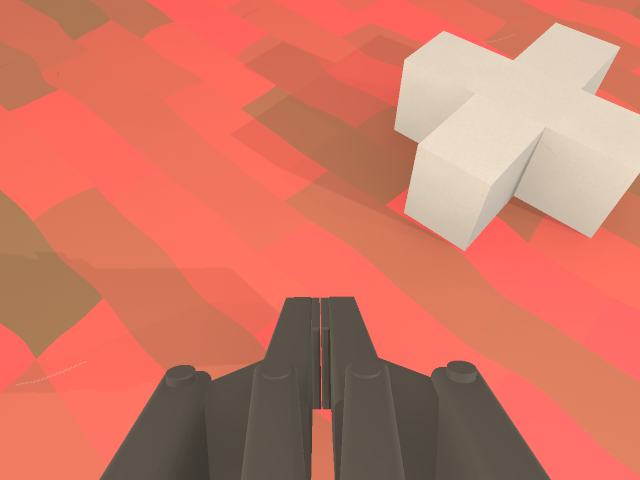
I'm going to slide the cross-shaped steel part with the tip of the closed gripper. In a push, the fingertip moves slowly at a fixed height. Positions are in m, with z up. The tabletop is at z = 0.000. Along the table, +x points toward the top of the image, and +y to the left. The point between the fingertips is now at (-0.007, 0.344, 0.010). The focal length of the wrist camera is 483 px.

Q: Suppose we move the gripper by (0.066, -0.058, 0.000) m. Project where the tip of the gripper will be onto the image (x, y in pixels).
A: (495, 149)

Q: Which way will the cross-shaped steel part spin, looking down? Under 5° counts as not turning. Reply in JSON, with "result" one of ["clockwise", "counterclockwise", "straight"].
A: {"result": "straight"}

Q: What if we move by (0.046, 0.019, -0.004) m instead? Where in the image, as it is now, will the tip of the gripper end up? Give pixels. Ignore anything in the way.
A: (258, 202)
